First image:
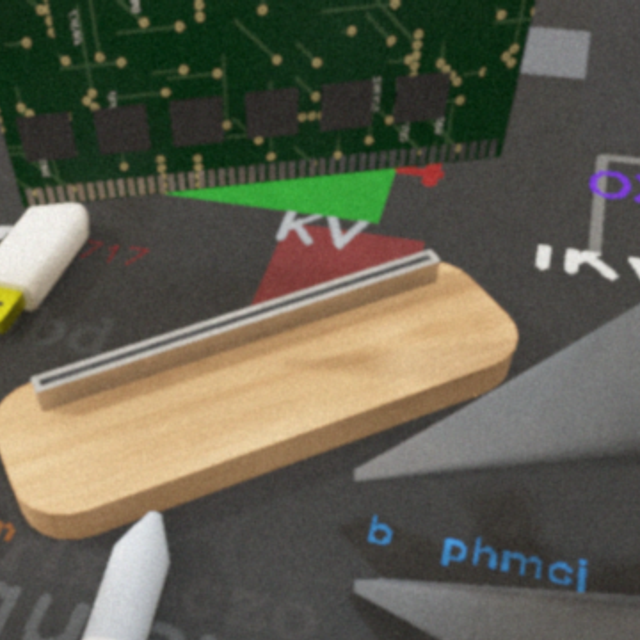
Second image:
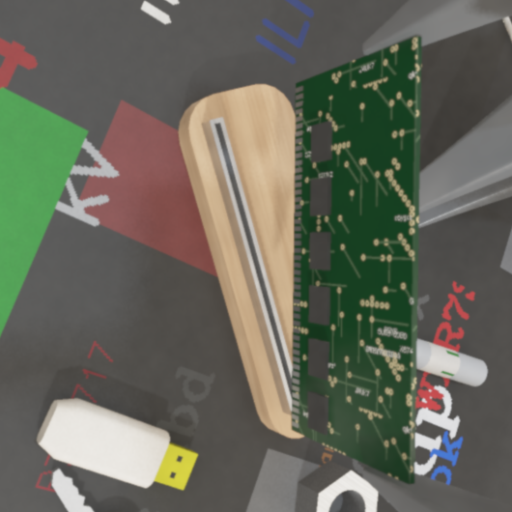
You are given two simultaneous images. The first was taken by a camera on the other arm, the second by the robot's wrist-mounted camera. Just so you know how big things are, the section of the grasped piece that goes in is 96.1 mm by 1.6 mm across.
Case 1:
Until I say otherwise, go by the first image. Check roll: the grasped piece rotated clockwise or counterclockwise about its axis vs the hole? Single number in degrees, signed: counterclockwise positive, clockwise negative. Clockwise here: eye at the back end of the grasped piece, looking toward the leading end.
-18
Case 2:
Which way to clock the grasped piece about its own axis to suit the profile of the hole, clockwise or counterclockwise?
Counterclockwise
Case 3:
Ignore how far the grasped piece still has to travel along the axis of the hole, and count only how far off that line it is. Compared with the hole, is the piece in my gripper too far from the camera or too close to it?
It's too far from the camera.
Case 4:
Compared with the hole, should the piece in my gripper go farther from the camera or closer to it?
It should go closer to the camera.
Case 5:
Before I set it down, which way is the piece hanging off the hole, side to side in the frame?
Right
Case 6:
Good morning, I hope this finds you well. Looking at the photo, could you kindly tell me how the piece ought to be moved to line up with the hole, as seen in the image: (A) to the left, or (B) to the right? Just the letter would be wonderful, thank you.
A
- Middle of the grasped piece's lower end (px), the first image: x=262, y=181
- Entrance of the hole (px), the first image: x=244, y=316
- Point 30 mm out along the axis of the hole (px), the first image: x=241, y=195
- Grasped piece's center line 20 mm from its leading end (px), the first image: x=260, y=78
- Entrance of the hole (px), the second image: x=258, y=271
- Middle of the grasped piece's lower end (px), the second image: x=295, y=257
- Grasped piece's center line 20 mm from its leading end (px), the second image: x=337, y=258
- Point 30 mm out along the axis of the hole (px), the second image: x=310, y=274
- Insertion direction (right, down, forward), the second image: [-0.48, -0.01, 0.88]
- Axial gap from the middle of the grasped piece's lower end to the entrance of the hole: 29.7 mm
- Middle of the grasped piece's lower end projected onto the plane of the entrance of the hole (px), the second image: x=245, y=256
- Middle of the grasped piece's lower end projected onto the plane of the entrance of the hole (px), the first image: x=262, y=300
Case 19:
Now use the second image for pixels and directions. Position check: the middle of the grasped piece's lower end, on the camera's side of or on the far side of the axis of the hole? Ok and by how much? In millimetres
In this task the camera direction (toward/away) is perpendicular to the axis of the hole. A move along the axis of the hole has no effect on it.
5.0 mm to the camera's side
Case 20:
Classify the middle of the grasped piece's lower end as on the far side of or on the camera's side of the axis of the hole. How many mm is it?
5.0 mm to the camera's side
